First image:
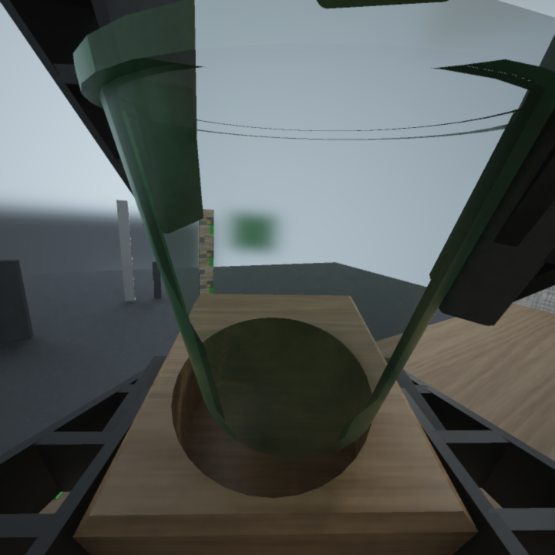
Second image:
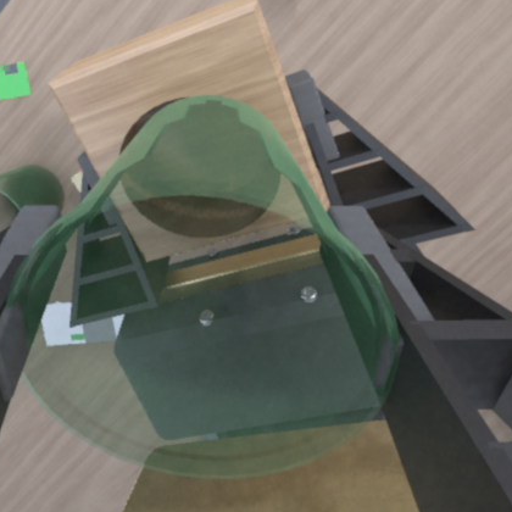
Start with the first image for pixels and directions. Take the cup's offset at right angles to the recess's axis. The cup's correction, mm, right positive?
-4.1 mm
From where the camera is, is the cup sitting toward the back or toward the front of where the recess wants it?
back
